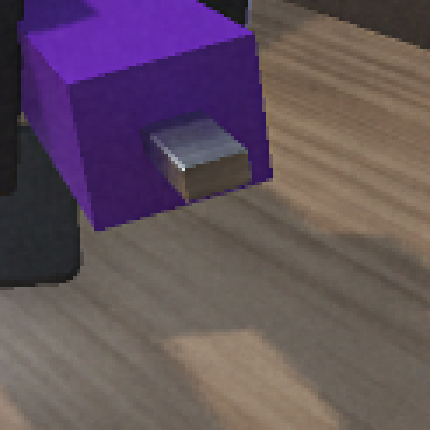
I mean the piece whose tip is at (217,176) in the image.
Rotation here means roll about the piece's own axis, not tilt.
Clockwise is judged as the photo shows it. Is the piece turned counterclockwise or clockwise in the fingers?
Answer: Counterclockwise

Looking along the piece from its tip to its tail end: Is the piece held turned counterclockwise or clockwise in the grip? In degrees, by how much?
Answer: Counterclockwise, 14°

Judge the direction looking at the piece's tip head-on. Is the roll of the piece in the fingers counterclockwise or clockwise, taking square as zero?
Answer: Counterclockwise

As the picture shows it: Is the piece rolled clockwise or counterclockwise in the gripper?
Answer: Counterclockwise
